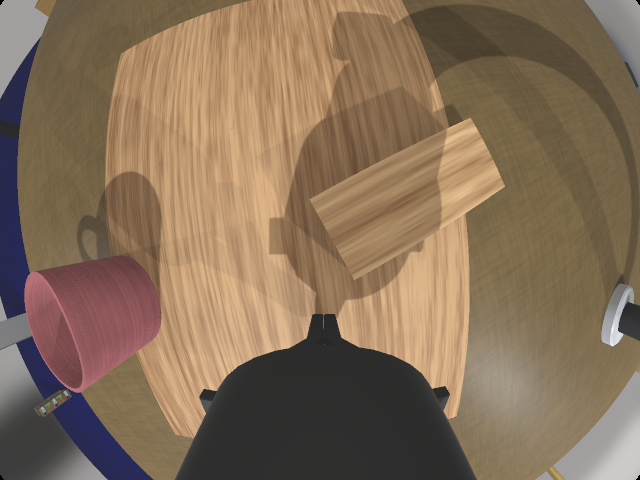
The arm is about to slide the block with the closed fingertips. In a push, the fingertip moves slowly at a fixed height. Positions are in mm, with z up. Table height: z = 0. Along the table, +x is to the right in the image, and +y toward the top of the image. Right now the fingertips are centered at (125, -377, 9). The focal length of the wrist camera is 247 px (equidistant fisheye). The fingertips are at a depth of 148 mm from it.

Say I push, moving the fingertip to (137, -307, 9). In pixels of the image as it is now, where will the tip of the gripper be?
(344, 209)

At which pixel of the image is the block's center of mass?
(412, 192)

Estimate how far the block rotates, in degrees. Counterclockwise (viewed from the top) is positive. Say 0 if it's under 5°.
-18
